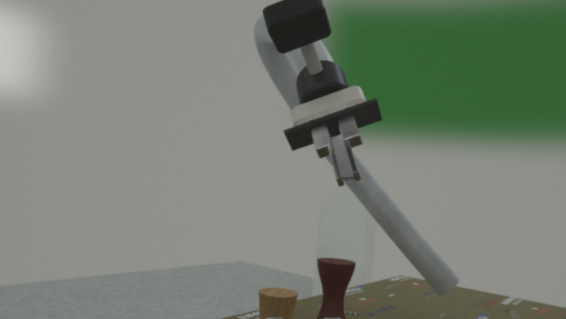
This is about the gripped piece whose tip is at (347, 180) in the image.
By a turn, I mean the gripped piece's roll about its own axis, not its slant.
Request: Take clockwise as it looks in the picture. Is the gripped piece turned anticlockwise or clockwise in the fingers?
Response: Clockwise
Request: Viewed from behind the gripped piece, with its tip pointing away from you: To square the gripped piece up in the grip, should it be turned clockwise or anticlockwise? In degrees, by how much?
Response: Clockwise, 16.7 degrees
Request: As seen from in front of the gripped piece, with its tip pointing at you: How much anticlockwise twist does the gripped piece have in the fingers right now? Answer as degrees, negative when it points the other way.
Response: -16.7
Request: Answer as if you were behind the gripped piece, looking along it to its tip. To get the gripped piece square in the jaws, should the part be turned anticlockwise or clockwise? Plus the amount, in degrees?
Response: Clockwise, 16.7 degrees
